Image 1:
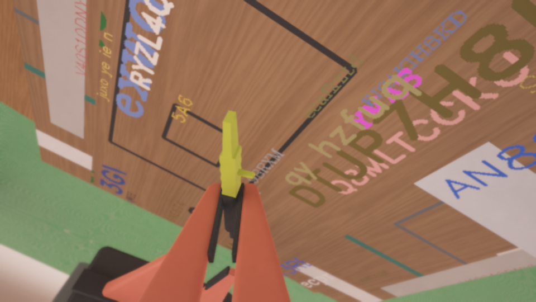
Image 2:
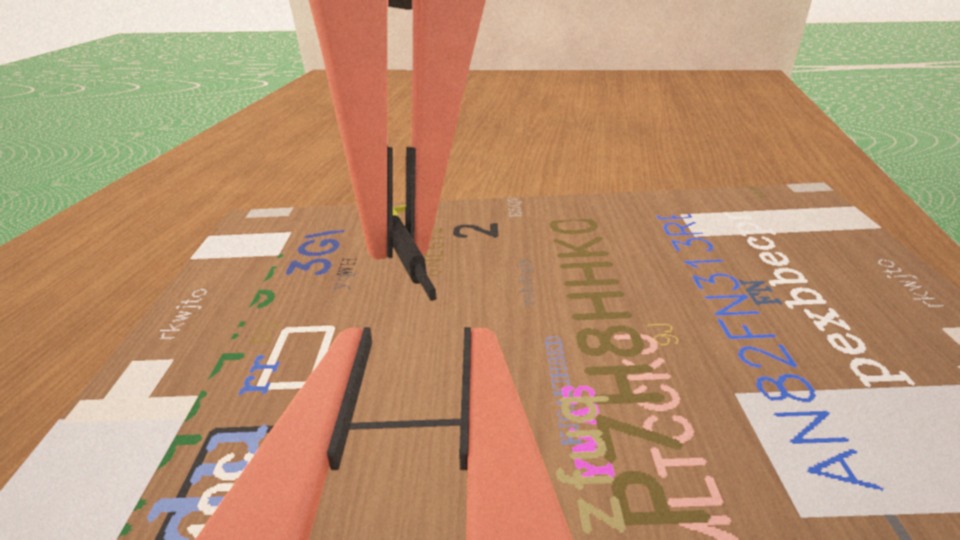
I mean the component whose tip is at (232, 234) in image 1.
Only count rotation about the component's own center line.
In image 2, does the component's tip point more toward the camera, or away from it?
Toward

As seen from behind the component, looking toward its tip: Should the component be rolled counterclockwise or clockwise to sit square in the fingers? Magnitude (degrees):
Counterclockwise, 14.1°
